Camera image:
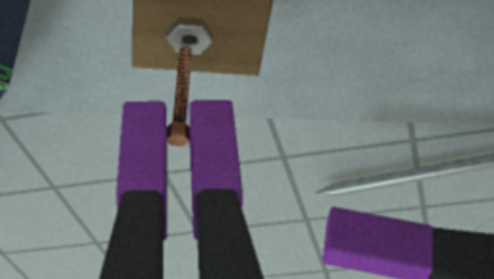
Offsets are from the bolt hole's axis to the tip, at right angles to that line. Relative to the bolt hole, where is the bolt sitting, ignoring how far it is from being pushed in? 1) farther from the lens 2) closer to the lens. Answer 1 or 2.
1

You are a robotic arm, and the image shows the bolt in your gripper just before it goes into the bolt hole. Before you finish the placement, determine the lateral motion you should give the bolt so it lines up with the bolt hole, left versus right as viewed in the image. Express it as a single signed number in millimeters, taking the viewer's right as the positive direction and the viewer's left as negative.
+1 mm

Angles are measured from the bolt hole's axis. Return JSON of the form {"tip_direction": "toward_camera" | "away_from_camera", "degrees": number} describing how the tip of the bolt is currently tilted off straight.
{"tip_direction": "toward_camera", "degrees": 3}

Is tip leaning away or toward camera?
toward

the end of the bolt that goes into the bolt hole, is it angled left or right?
right
